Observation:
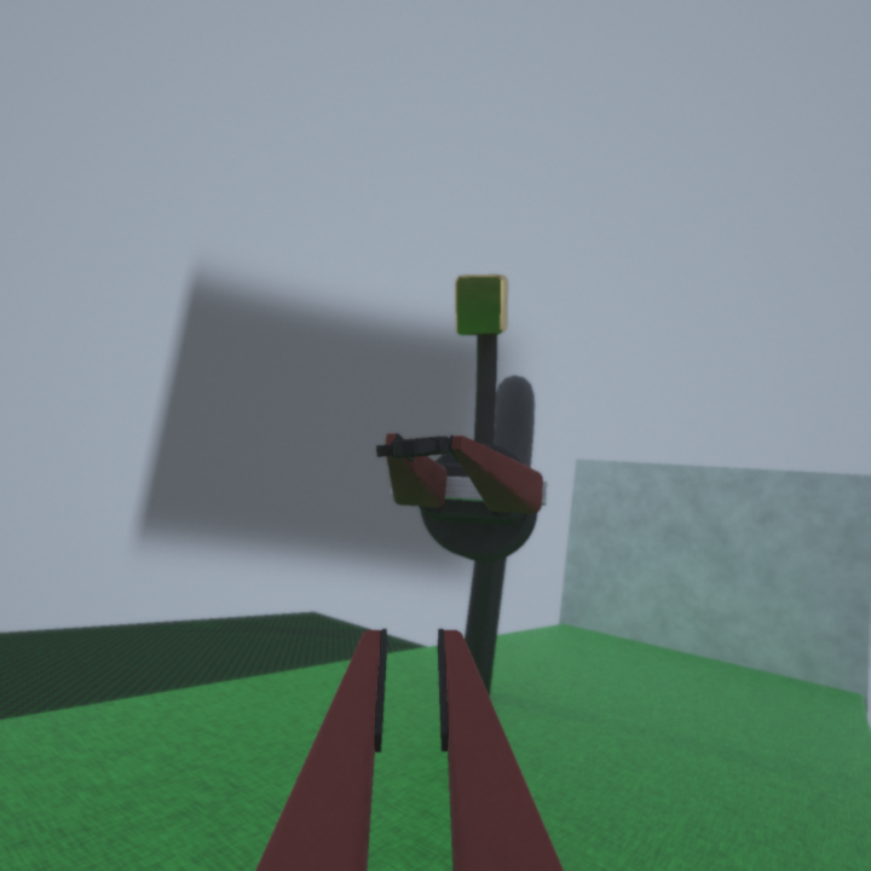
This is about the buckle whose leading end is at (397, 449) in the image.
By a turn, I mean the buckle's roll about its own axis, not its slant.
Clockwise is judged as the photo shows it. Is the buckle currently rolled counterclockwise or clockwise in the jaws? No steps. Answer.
counterclockwise
